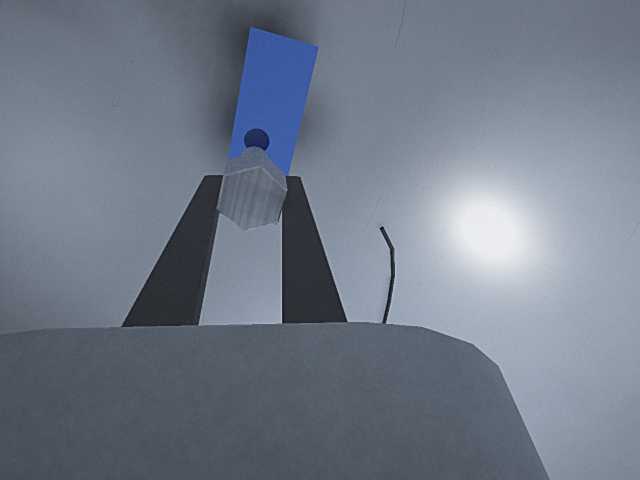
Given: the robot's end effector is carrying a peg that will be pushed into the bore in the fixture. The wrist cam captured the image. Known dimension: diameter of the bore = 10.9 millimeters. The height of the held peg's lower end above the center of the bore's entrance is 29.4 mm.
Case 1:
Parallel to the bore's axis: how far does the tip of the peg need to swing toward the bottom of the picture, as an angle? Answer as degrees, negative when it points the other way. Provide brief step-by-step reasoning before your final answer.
Tip at x=254, y=159
30 mm back along its center line: x=252, y=187
If it were straight, that would be at x=250, y=186
The difference has a component of 1.2 px toward the bottom of the picture
At about 3.12 px/mm, that's 1.2 / 3.12 = 0.4 mm
Its tail end leans asin(0.4 / 30) = 1° that way, so its tip points toward the top of the picture
So: 1
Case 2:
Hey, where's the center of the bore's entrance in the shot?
x=256, y=141
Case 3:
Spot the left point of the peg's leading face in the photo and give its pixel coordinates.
x=243, y=159
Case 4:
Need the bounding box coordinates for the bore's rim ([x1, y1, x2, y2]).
[244, 128, 269, 153]
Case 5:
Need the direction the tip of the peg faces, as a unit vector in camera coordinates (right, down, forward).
[-0.12, -0.46, 0.88]
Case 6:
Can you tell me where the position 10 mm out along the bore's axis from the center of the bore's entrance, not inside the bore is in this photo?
x=255, y=146
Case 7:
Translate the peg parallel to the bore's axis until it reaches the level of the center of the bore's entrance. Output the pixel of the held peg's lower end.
x=257, y=141
